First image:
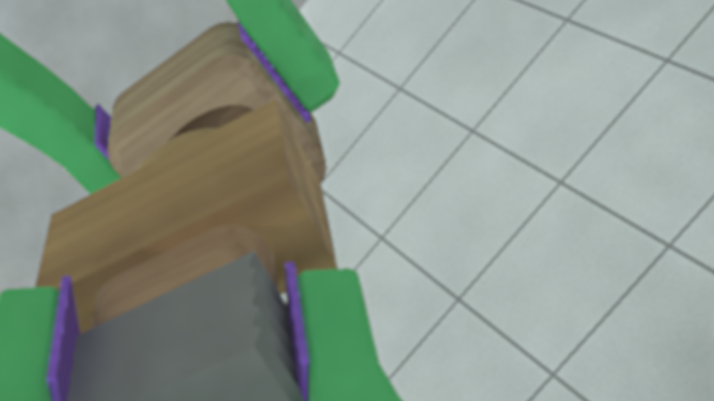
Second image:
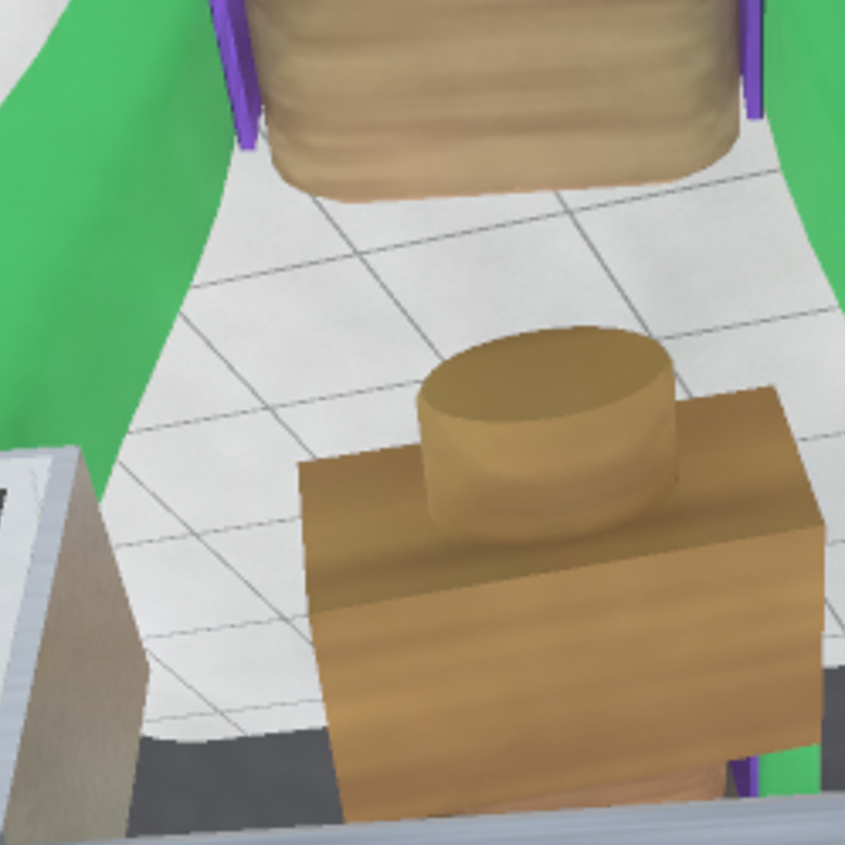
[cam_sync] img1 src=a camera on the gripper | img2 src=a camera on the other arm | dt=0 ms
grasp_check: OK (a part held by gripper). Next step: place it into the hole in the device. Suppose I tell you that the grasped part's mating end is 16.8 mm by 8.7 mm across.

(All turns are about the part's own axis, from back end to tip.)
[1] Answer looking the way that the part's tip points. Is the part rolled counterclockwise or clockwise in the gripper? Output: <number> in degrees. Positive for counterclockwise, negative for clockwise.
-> 25

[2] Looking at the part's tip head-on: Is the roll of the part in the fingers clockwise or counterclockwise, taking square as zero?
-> Clockwise

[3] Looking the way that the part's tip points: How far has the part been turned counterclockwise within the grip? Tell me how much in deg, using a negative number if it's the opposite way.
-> 25
